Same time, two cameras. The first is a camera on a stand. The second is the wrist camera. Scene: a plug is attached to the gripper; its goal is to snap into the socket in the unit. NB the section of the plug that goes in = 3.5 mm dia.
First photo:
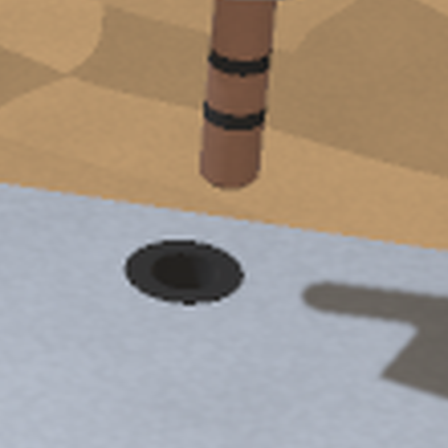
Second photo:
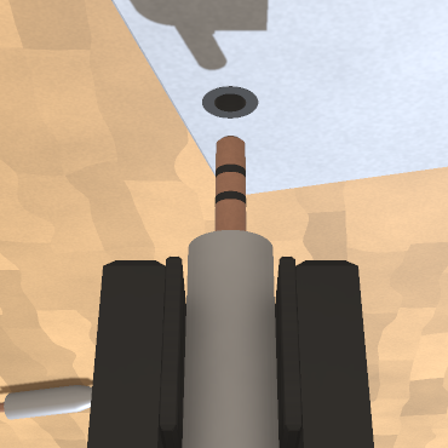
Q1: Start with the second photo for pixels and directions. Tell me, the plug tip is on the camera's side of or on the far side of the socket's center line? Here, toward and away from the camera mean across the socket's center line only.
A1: camera's side
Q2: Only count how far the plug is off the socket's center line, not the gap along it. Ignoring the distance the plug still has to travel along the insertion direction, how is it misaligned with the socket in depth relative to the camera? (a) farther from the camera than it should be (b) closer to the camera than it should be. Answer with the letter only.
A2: b
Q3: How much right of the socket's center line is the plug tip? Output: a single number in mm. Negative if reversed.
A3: 0
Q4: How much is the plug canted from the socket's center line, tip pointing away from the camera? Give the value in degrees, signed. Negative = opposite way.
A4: 0
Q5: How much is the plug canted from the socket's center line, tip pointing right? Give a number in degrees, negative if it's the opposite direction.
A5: 0
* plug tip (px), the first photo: (228, 179)
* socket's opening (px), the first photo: (184, 272)
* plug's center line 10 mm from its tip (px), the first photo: (243, 24)
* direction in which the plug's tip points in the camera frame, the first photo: [-0.04, 0.77, 0.63]
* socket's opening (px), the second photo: (230, 102)
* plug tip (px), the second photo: (230, 141)
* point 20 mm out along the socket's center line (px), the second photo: (230, 249)
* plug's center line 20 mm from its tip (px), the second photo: (230, 301)
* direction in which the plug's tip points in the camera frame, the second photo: [0.00, -0.79, 0.61]
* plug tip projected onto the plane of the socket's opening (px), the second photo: (230, 92)
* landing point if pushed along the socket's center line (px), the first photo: (218, 283)
